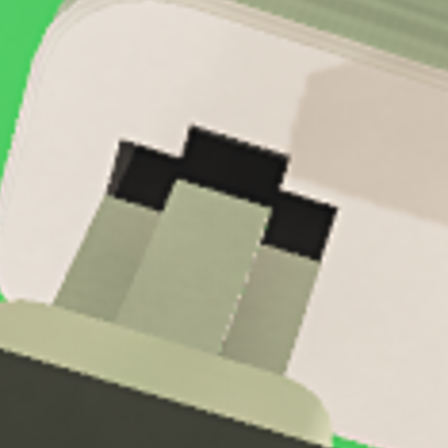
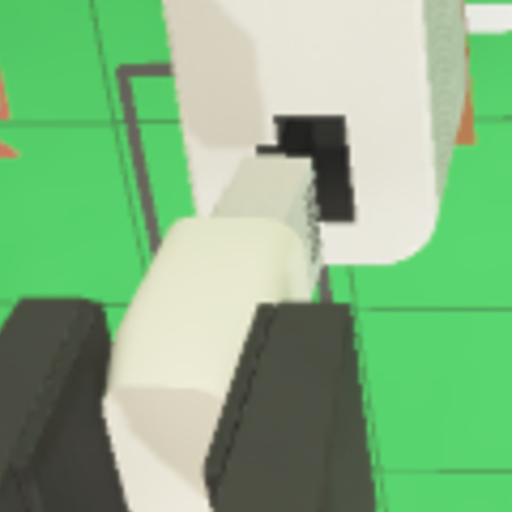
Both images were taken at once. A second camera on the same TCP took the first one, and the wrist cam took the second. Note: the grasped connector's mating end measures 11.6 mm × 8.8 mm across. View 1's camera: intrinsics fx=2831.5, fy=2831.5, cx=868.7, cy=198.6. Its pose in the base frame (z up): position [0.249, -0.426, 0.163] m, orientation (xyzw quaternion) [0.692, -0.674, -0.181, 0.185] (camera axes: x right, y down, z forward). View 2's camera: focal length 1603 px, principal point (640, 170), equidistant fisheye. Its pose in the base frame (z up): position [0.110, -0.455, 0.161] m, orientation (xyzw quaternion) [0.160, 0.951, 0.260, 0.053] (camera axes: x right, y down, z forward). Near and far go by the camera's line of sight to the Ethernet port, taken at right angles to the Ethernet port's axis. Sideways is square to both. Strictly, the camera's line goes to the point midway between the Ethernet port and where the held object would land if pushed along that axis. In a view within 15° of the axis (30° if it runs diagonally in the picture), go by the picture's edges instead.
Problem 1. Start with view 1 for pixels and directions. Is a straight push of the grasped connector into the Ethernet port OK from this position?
Not yet. Shift the grasped connector 1.6 mm away from the camera. Then slide it straight in.
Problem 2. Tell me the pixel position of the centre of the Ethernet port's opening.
(214, 226)
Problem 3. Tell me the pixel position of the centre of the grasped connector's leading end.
(198, 277)
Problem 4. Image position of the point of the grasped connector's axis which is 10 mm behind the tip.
(158, 379)
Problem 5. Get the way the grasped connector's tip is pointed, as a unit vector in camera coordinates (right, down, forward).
[-0.01, -0.48, 0.88]
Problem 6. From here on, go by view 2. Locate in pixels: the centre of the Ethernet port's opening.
(315, 170)
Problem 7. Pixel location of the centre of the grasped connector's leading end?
(284, 208)
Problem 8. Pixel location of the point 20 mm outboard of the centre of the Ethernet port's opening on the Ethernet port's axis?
(273, 286)
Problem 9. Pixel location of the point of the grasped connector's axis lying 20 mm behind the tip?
(231, 334)
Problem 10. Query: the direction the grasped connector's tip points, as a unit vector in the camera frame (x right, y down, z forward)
[0.04, -0.51, 0.86]
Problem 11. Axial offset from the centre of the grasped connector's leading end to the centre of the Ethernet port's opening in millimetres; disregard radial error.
7.6 mm
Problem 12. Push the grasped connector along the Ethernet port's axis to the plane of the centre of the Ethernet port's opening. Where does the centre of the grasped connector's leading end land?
(300, 167)
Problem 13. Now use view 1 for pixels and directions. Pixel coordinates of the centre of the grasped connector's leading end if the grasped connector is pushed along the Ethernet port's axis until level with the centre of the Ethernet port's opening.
(227, 205)
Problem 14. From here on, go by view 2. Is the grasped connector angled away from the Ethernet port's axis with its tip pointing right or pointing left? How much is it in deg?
1 deg right
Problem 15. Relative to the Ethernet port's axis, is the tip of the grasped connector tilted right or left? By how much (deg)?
1 deg right
